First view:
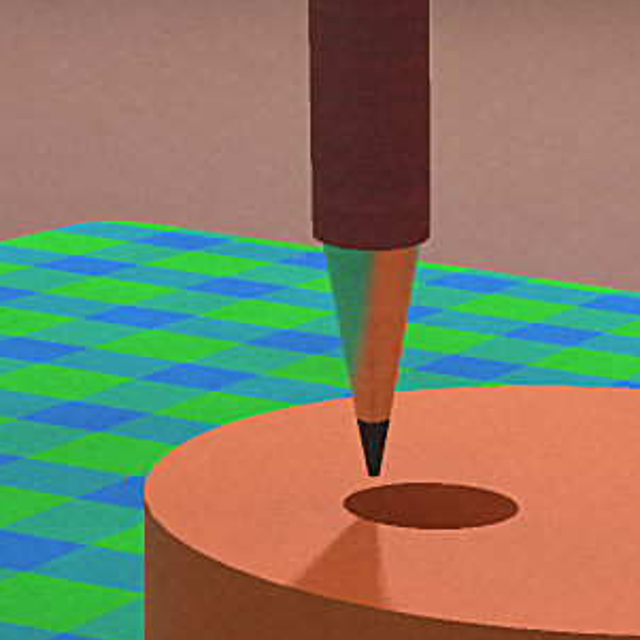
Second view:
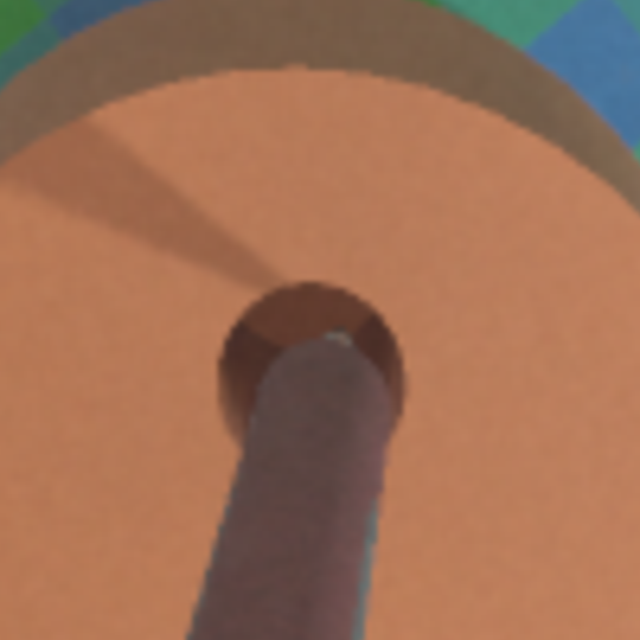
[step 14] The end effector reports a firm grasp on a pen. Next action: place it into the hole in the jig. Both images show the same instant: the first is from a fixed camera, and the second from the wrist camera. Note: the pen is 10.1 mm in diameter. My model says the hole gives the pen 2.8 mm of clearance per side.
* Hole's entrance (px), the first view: (431, 505)
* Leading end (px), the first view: (373, 475)
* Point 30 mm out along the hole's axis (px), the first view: (440, 173)
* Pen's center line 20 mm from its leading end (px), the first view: (371, 260)
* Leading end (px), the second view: (340, 334)
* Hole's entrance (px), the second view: (311, 383)
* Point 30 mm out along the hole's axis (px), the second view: (319, 531)
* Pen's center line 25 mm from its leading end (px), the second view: (321, 423)
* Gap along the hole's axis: 2.6 mm
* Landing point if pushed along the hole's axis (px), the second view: (339, 323)
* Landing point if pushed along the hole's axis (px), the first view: (373, 502)
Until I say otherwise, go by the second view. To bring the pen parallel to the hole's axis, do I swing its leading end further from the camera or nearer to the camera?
Nearer
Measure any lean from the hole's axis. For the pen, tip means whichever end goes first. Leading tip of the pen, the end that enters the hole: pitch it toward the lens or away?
Toward the lens
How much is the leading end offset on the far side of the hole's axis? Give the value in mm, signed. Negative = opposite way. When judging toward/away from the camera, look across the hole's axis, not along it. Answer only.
-4.4
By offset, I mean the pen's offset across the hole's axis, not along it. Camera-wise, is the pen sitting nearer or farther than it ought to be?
nearer
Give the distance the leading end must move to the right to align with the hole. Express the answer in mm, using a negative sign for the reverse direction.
-2.7
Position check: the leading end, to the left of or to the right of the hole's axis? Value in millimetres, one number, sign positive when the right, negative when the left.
+2.7
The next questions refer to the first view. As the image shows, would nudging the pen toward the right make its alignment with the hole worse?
No
